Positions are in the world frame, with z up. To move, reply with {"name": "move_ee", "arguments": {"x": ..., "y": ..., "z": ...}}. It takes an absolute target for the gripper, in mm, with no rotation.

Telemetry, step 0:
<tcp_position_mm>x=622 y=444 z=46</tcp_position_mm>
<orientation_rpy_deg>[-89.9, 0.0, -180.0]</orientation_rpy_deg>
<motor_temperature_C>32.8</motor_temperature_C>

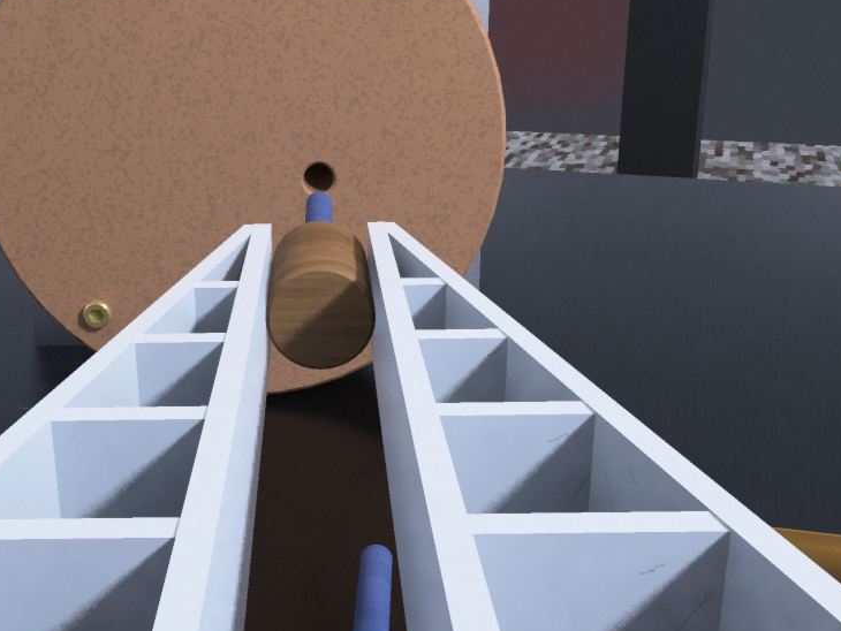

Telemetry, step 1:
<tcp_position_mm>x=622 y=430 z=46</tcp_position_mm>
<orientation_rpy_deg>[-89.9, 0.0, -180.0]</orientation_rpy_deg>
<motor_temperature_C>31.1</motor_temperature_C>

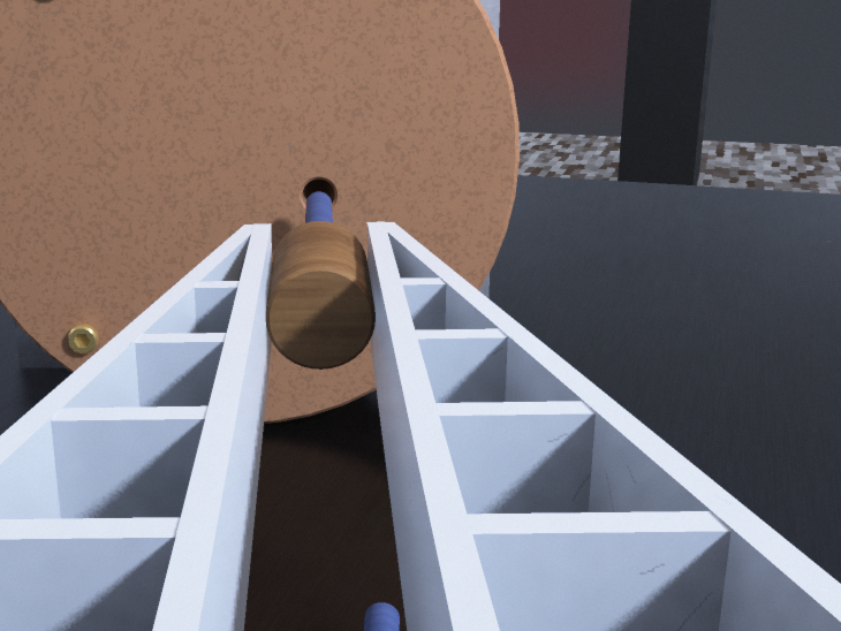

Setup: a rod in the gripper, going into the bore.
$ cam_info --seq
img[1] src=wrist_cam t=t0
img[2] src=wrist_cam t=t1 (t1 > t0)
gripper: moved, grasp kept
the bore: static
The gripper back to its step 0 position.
{"name": "move_ee", "arguments": {"x": 622, "y": 444, "z": 46}}
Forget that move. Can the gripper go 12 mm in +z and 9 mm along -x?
{"name": "move_ee", "arguments": {"x": 613, "y": 430, "z": 58}}
